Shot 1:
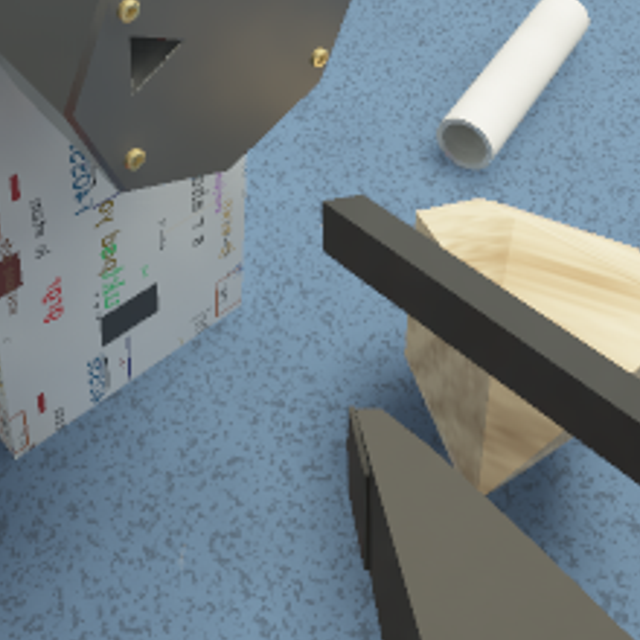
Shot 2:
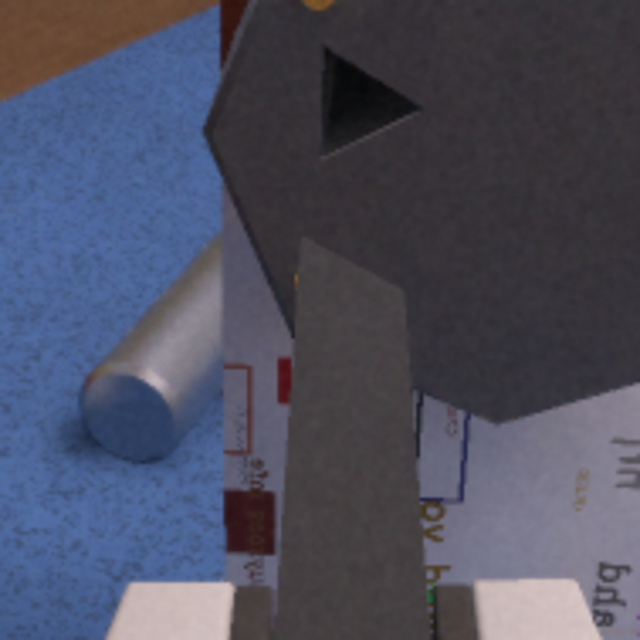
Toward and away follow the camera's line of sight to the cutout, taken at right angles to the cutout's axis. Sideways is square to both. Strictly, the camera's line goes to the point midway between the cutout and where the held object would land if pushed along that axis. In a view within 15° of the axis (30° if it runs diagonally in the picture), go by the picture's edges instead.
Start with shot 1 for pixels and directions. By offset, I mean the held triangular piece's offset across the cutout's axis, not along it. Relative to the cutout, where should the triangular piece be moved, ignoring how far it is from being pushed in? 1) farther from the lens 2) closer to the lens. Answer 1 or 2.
2
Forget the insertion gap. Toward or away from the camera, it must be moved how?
Toward the camera
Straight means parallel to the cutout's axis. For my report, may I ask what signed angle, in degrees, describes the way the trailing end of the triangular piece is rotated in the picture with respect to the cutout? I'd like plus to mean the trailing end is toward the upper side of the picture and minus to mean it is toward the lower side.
+5°
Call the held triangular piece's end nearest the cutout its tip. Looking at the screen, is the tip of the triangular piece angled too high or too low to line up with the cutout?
Too low
